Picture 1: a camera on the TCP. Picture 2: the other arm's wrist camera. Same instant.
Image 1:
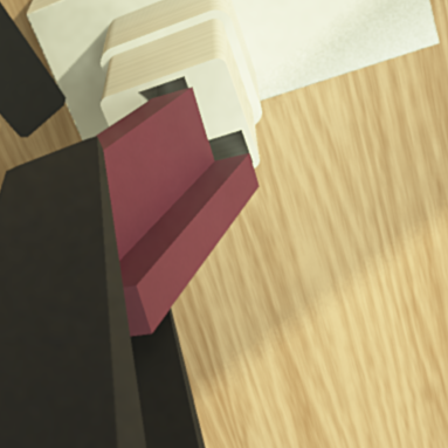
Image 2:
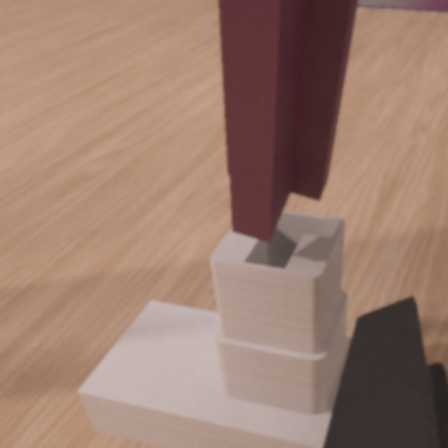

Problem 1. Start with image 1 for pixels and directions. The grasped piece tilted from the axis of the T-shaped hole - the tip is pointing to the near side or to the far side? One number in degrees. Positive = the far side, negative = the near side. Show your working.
Tip at (187, 146)
30 mm back along its center line: (142, 186)
If it were straight, that would be at (187, 221)
The difference has a component of 29.9 px to the near side
At about 4.71 px/mm, that's 29.9 / 4.71 = 6.3 mm
Its rear end leans asin(6.3 / 30) = 12° that way, so its tip points to the far side
Answer: 12
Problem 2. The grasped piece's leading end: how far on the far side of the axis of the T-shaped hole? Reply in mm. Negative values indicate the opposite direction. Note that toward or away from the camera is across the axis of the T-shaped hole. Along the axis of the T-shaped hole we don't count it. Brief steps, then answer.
Image 1: tip at (187, 146), T-shaped hole at (179, 132)
Image 2: tip at (267, 201), T-shaped hole at (280, 238)
Let g be the gap along the axis, d the offset away from image 1's camera, and s the offset to the right in image 1
s ≈ 1.7 mm
In image 1 it looks 2.8 mm out along the axis: 0.44 g + 0.9 d - 0.01 s = 2.8
In image 2 it looks 8.8 mm out along the axis: 0.85 g + 0.41 d + 0.32 s = 8.8
Solving: g = 10.7 mm, d = -2.1 mm
Answer: -2.1
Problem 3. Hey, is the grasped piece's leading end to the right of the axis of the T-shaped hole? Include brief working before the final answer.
Tip at (187, 146), T-shaped hole at (179, 132)
Gap along the axis ≈ 10.7 mm
Pushed straight in, it lands at (187, 123)
Its miss has a component of 8.1 px right
Scale that way ≈ 4.71 px/mm
Offset = 8.1 / 4.71 = 1.7 mm
Answer: yes
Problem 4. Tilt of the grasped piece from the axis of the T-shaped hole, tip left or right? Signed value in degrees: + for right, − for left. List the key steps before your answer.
Tip at (187, 146)
30 mm back along its center line: (142, 186)
If it were straight, that would be at (187, 221)
The difference has a component of 45.0 px left
At about 5.68 px/mm, that's 45.0 / 5.68 = 7.9 mm
Its rear end leans asin(7.9 / 30) = 15° that way, so its tip points right
Answer: 15
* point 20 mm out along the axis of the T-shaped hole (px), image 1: (178, 176)
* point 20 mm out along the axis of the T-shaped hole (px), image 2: (277, 161)
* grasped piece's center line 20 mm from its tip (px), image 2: (269, 131)
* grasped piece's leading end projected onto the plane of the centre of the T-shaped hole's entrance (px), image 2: (269, 240)
